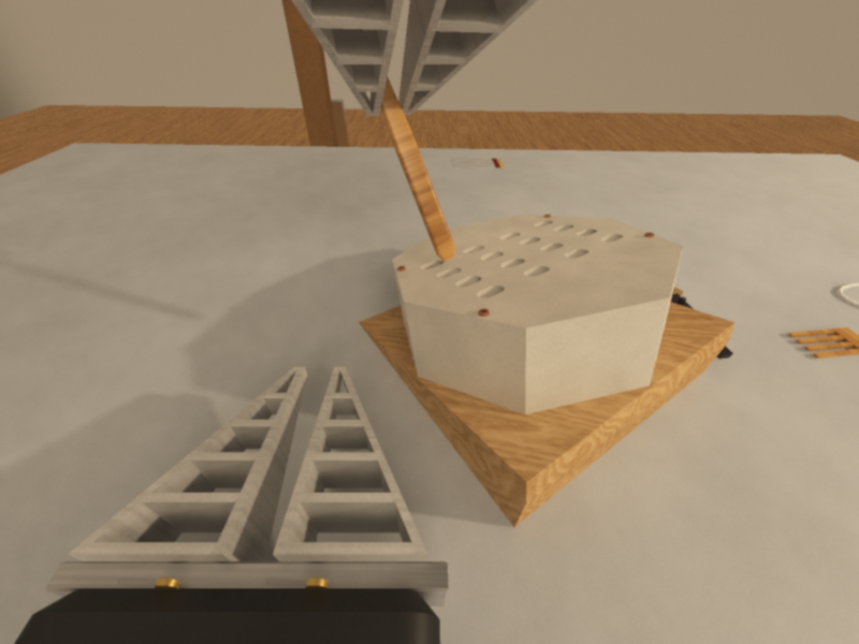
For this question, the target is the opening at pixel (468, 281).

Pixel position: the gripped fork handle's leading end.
(449, 259)
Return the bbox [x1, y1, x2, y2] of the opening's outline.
[455, 275, 481, 287]
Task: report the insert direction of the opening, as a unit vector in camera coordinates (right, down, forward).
[0.13, 0.86, 0.50]
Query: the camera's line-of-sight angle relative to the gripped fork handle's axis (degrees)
80.2°
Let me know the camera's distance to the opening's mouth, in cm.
15.7 cm
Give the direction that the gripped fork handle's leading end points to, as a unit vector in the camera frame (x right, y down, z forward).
[0.38, 0.88, 0.29]
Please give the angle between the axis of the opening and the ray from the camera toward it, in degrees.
65.0°
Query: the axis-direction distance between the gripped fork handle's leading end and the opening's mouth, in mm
10 mm
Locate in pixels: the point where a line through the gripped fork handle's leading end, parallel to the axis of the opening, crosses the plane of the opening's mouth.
(451, 280)
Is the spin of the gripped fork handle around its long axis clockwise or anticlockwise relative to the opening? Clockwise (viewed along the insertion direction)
Clockwise
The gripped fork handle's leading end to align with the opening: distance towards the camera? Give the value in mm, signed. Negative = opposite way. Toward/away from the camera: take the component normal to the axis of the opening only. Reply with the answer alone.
3
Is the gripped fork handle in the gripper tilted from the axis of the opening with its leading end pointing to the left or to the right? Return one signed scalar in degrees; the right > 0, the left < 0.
15.2
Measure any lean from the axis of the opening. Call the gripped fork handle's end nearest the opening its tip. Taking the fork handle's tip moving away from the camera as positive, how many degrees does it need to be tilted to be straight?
10.7°
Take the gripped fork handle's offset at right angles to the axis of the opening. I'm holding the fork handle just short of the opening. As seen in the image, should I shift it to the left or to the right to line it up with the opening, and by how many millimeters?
To the right, 7 mm
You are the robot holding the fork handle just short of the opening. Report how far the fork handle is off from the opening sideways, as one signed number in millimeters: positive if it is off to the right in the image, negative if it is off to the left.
-7 mm
